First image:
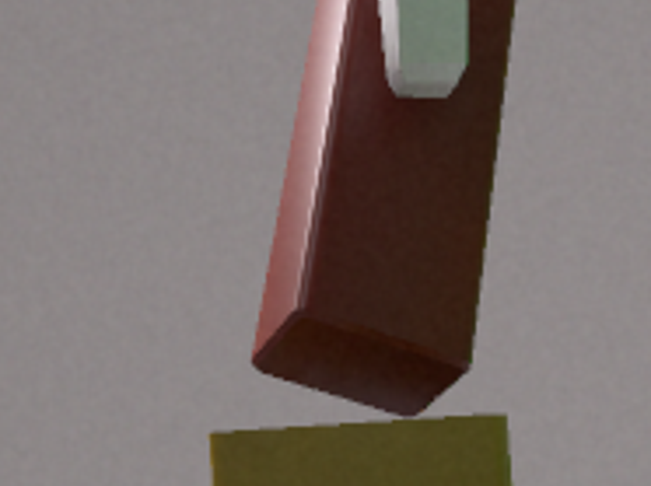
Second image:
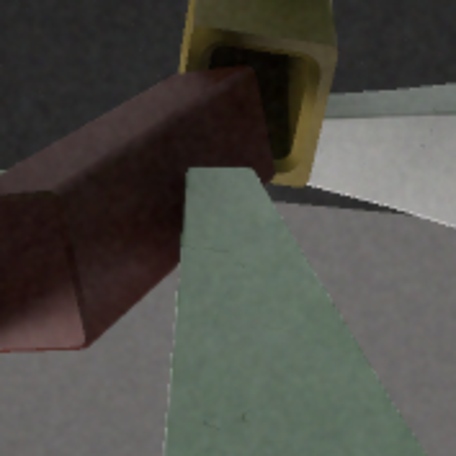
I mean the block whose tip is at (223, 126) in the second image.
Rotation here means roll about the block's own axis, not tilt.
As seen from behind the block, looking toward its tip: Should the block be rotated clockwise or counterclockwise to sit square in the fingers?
Clockwise
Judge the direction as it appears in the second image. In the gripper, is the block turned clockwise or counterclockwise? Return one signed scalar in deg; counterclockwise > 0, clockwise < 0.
+11
